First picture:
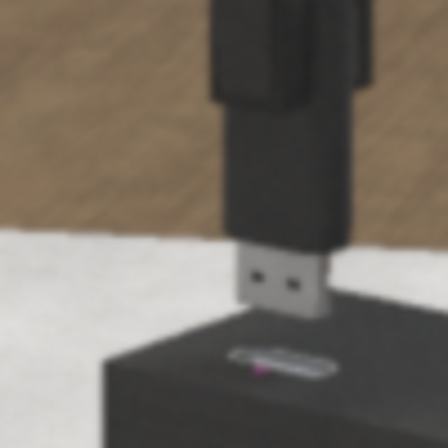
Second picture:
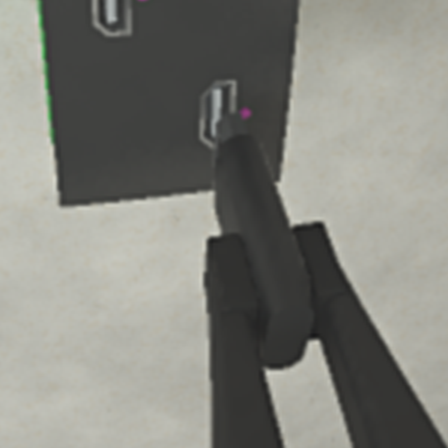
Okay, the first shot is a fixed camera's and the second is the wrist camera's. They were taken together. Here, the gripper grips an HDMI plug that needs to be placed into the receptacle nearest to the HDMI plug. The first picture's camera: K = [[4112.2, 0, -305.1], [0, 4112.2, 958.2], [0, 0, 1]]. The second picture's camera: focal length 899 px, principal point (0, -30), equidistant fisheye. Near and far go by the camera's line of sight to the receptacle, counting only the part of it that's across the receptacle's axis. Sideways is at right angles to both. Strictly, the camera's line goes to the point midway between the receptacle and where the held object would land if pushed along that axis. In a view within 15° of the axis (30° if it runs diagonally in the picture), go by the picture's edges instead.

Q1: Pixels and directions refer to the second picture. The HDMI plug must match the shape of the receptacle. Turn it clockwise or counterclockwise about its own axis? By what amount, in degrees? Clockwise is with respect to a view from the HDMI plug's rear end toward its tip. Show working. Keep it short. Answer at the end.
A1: Across its tip, its midline runs from (213, 142) to (237, 139)
Matched to the receptacle, that would run from (213, 142) to (237, 139)
So it's rolled about 0°
So: 0 degrees
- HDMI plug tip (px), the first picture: (286, 308)
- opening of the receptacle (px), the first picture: (286, 361)
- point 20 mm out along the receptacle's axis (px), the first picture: (287, 213)
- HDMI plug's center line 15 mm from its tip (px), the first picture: (286, 196)
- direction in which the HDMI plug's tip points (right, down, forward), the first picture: [0.05, 0.91, 0.42]
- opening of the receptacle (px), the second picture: (217, 115)
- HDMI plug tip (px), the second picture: (225, 140)
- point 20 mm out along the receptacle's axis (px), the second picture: (241, 188)
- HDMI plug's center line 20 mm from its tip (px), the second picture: (250, 218)
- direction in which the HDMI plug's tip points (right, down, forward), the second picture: [-0.02, -0.50, 0.87]
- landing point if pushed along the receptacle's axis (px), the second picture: (217, 115)
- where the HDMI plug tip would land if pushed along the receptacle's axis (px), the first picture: (285, 361)

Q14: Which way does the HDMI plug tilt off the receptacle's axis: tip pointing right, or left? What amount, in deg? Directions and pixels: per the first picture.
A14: 0 degrees
